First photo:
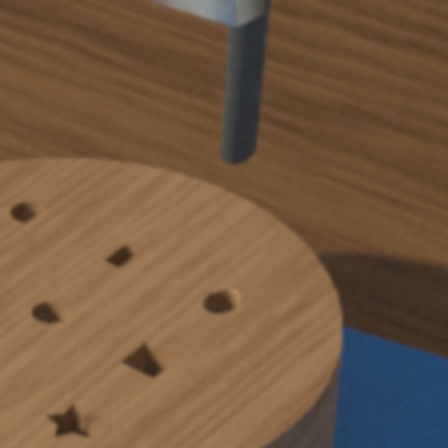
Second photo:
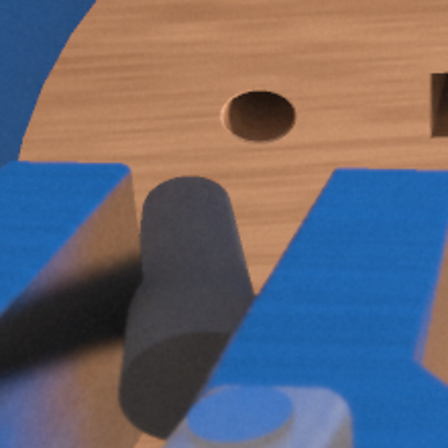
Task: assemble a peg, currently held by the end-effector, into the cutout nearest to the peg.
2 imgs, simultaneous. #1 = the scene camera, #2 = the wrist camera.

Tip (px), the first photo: [238, 149]
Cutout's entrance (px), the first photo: [222, 301]
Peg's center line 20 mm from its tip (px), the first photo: [244, 83]
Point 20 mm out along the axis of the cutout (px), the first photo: [226, 220]
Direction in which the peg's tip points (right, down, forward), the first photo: [0.08, 0.56, 0.82]
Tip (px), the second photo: [187, 207]
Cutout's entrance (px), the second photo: [258, 116]
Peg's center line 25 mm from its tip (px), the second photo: [189, 249]
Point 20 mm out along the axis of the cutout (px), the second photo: [225, 167]
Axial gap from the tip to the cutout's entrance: 37.6 mm
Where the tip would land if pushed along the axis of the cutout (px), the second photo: [256, 102]
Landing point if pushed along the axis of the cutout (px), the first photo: [229, 304]
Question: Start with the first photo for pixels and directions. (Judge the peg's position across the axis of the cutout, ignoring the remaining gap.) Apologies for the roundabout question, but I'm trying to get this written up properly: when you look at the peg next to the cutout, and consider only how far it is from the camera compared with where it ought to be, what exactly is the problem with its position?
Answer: It's too close to the camera
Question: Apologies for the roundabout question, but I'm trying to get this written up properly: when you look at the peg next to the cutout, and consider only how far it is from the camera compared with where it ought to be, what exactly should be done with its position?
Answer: Move it farther from the camera
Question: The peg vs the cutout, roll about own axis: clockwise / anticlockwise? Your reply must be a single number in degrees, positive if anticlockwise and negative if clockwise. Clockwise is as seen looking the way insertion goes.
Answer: -2
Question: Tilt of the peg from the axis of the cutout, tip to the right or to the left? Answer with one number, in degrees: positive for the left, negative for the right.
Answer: +1
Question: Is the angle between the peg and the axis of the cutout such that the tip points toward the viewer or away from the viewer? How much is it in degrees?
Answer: 17° away
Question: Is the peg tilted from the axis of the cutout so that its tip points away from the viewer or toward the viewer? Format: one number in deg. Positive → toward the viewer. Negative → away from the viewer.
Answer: -17
